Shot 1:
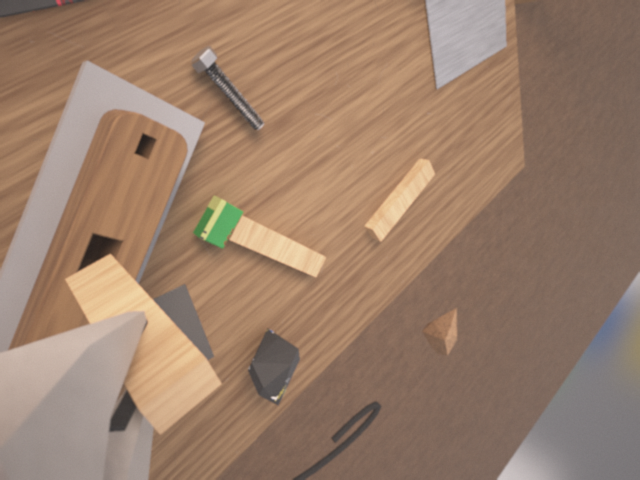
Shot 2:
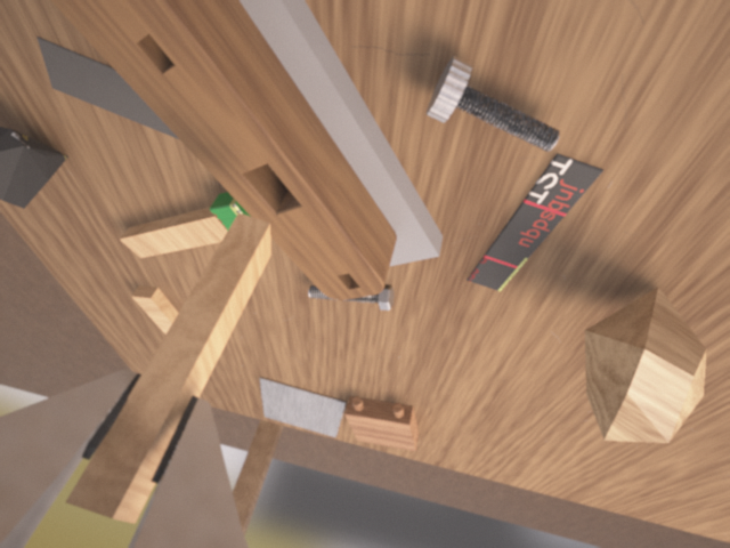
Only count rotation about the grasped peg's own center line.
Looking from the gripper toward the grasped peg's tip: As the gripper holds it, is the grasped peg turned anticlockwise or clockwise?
anticlockwise
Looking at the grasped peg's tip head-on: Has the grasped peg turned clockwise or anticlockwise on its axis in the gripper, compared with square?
clockwise
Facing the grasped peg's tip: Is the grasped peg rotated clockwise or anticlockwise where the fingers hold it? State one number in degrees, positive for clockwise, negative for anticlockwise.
16.7
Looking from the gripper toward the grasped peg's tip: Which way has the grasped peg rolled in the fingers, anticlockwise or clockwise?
anticlockwise
